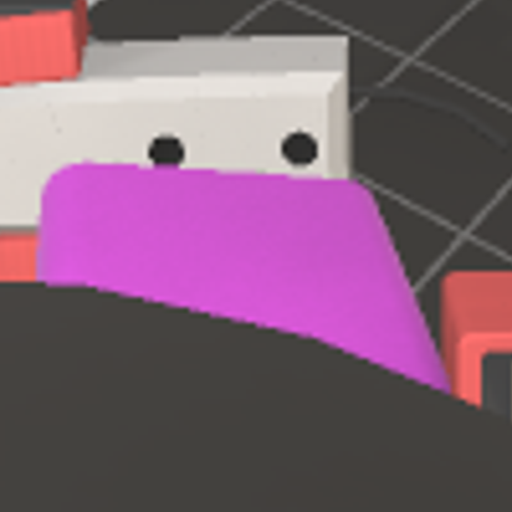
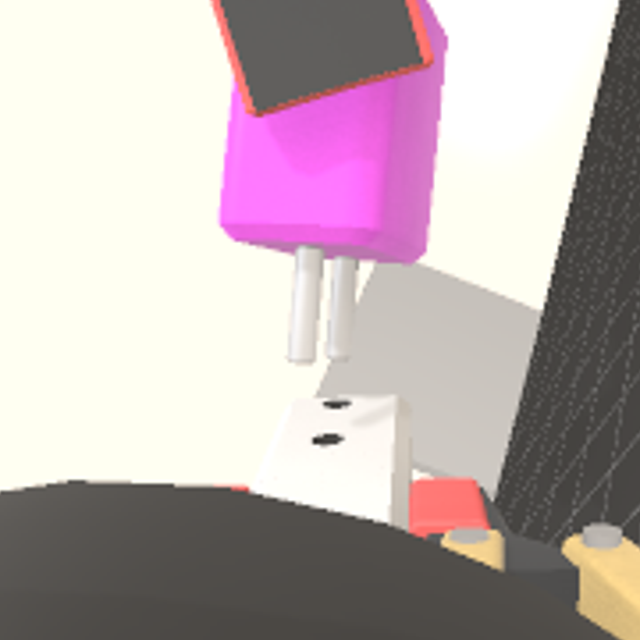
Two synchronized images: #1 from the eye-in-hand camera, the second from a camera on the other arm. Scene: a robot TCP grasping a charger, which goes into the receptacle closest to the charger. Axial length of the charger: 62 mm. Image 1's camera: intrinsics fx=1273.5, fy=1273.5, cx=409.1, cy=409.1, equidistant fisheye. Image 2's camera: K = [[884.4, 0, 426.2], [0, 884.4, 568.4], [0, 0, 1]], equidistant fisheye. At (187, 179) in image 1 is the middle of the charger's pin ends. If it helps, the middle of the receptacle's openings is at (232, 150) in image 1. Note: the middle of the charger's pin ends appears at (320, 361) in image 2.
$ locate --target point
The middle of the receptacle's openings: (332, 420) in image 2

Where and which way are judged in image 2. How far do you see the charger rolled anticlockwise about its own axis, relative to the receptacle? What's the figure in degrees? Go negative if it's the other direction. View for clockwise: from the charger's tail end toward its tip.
-12
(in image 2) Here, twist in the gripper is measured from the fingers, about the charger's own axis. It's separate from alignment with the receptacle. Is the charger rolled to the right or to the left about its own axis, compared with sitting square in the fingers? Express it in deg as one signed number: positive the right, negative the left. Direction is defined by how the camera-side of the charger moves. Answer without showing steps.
-13
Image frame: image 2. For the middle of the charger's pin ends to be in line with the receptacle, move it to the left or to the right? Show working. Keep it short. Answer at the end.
Tip at (320, 361), receptacle at (332, 420)
Gap along the axis ≈ 11.9 mm
Pushed straight in, it lands at (324, 430)
Its miss has a component of 8.5 px to the left
Scale that way ≈ 5.93 px/mm
Offset = 8.5 / 5.93 = 1.4 mm
Final answer: Right
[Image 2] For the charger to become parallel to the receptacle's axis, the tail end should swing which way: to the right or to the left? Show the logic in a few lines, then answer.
Tip at (320, 361)
30 mm back along its center line: (337, 178)
If it were straight, that would be at (309, 176)
The difference has a component of 27.3 px to the right
At about 6.41 px/mm, that's 27.3 / 6.41 = 4.3 mm
Its tail end leans asin(4.3 / 30) = 8° that way, so its tip points to the left
Final answer: Left
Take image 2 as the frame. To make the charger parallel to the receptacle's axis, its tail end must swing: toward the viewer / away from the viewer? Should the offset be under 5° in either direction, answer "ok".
Toward
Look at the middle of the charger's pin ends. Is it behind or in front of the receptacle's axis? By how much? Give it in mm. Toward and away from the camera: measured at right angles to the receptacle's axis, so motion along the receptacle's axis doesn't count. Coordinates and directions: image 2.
4.7 mm in front
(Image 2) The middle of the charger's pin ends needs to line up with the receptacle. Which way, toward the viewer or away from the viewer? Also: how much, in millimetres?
4.7 mm away
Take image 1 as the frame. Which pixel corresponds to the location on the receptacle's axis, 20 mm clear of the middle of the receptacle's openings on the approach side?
(216, 209)
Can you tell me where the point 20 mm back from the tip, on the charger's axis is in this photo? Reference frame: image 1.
(202, 260)
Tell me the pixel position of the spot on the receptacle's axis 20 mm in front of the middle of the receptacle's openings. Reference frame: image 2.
(325, 306)
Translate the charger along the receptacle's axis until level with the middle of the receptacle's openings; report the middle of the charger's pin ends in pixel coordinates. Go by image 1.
(199, 145)
